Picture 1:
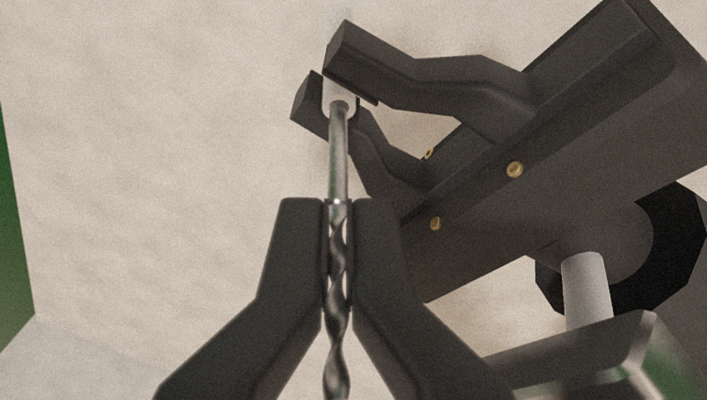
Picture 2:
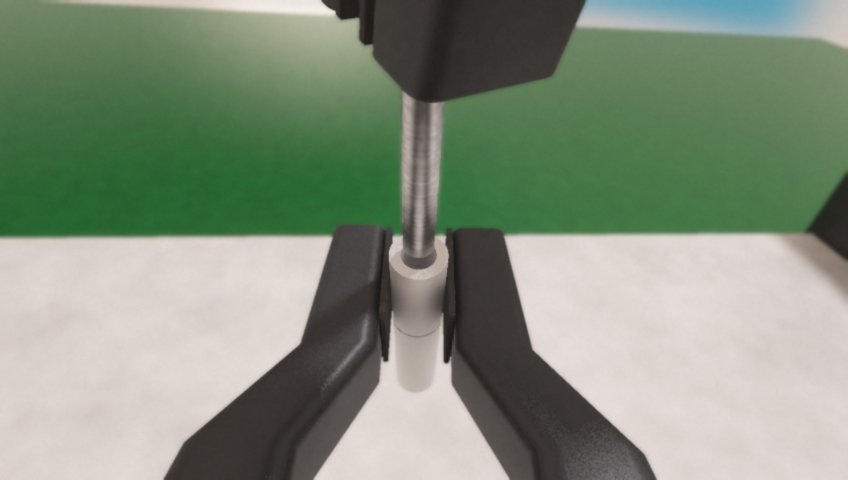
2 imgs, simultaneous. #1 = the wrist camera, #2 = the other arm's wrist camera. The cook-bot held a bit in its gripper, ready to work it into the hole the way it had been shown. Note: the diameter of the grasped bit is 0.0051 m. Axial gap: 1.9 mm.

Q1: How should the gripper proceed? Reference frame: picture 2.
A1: It's lined up and straight, so guide it straight in.
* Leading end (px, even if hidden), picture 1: (338, 112)
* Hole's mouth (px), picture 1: (338, 108)
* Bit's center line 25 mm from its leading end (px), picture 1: (337, 179)
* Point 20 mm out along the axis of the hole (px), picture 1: (338, 159)
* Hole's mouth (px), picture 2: (418, 254)
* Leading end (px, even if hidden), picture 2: (418, 246)
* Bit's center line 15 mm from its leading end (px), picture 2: (420, 179)
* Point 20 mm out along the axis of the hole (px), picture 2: (420, 163)
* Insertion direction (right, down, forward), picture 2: [-0.01, 0.61, 0.80]
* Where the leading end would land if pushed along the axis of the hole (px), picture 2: (418, 253)
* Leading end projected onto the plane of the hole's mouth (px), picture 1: (338, 107)
